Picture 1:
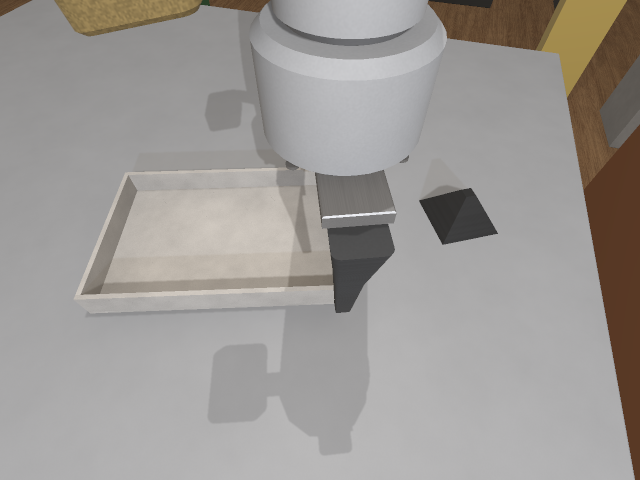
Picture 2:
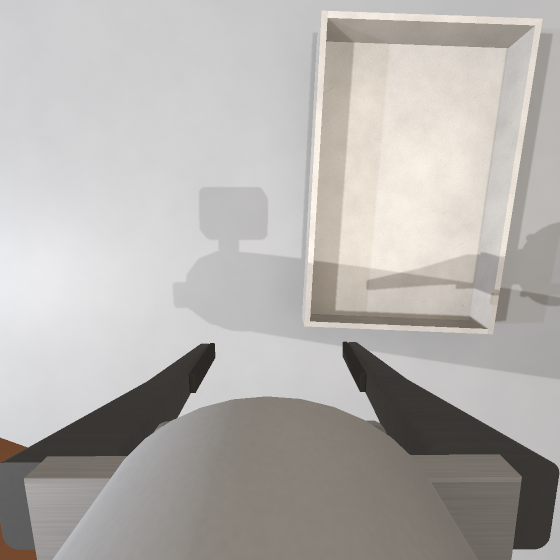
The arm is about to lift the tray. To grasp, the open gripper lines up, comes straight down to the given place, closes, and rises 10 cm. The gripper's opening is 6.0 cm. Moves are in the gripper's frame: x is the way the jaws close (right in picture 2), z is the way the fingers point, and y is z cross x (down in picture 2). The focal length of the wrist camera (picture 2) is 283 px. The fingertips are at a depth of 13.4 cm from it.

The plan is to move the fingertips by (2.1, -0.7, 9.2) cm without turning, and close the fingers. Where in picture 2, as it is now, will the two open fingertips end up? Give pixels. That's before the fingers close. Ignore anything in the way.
(268, 295) and (344, 294)

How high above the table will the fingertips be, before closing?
1.1 cm

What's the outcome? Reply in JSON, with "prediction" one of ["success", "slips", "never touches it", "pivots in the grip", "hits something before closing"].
{"prediction": "success"}
